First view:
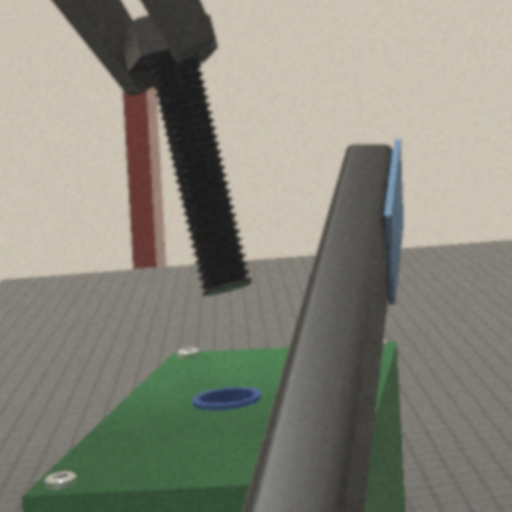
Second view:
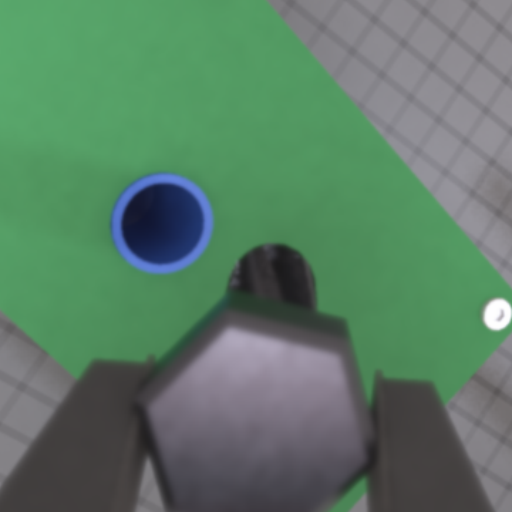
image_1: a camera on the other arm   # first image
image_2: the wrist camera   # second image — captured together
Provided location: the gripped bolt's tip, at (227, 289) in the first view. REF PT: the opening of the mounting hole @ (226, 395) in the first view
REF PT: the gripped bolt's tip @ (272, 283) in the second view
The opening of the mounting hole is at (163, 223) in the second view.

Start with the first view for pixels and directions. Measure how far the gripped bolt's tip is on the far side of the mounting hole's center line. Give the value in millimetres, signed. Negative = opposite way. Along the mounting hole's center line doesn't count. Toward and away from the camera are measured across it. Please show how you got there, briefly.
The first view: leading end at (227, 289), mounting hole at (226, 395)
The second view: leading end at (272, 283), mounting hole at (163, 223)
Let g be the gap along the axis, d the offset away from the first view's camera, and s the offset to the right in the first view
s ≈ 1.5 mm
In the first view it looks 23.4 mm out along the axis: 0.97 g + 0.25 d = 23.4
In the second view it looks 17.0 mm out along the axis: 0.26 g - 0.97 d - 0.04 s = 17.0
Solving: g = 26.8 mm, d = -10.4 mm
Answer: -10.4
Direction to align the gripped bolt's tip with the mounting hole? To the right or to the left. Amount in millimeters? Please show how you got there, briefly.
Leading end at (227, 289), mounting hole at (226, 395)
Gap along the axis ≈ 26.9 mm
Pushed straight in, it lands at (234, 406)
Its miss has a component of 6.7 px to the right
Scale that way ≈ 4.44 px/mm
Offset = 6.7 / 4.44 = 1.5 mm
Answer: left, 1.5 mm
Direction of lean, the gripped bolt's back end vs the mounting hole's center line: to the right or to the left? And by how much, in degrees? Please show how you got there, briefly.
Leading end at (227, 289)
50 mm back along its center line: (179, 82)
If it were straight, that would be at (215, 69)
The difference has a component of 37.7 px to the left
At about 4.48 px/mm, that's 37.7 / 4.48 = 8.4 mm
Its back end leans asin(8.4 / 50) = 10° that way, so its leading end points to the right
Answer: left, 10 degrees
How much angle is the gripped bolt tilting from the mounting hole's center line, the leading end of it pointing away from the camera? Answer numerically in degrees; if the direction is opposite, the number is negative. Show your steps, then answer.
If it were straight, the gripped bolt would be seen about 80° from end-on
It's seen about 96° from end-on
Its back end leans 96 - 80 = 16° further from the camera, so its leading end points nearer to the camera
Answer: -16
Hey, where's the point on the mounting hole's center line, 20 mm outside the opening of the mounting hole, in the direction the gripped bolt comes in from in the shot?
(222, 311)
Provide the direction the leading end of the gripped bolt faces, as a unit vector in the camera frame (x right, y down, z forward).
[0.27, 0.94, -0.19]
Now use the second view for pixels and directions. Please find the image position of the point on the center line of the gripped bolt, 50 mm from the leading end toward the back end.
(263, 383)
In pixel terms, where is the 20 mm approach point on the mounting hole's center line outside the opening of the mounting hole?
(193, 245)
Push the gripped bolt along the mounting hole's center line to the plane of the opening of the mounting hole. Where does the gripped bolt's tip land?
(222, 250)
